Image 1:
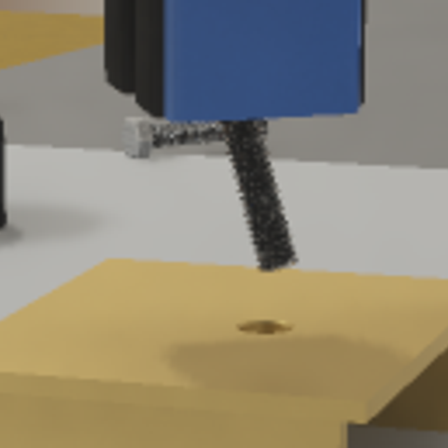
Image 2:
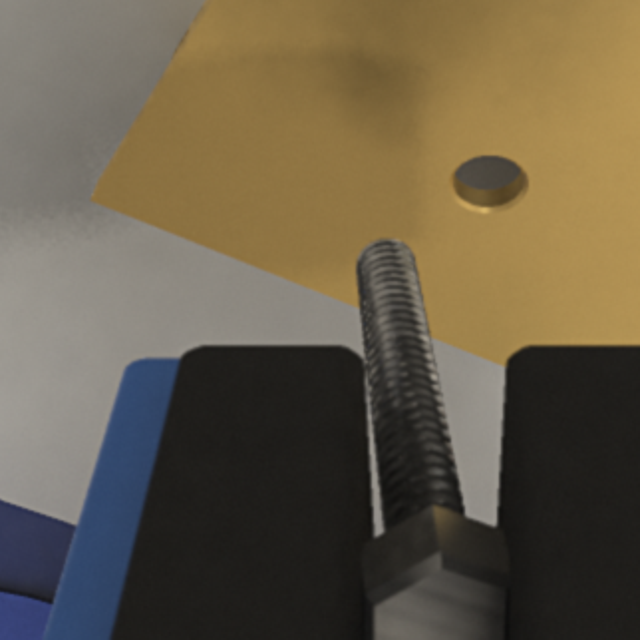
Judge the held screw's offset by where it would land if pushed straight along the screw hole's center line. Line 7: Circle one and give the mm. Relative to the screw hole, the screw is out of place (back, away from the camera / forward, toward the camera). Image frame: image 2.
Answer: Forward, toward the camera, 0.8 mm
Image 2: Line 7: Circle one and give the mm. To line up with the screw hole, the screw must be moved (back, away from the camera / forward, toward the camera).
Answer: Back, away from the camera, 0.8 mm
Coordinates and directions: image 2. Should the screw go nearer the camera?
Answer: No
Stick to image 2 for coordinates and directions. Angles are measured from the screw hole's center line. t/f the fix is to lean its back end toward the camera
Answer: false
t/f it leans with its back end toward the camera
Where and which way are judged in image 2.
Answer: true
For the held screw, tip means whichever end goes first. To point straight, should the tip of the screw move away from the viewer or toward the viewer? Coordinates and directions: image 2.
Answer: toward
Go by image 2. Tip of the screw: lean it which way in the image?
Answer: Right
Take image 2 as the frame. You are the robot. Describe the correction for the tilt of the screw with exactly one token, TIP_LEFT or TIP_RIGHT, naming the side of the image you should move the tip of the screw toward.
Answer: TIP_RIGHT
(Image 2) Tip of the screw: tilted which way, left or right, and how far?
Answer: 8.2° to the left
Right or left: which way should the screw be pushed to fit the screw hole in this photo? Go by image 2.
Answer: It should be pushed to the right.
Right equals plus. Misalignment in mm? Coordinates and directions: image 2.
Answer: -8.9 mm
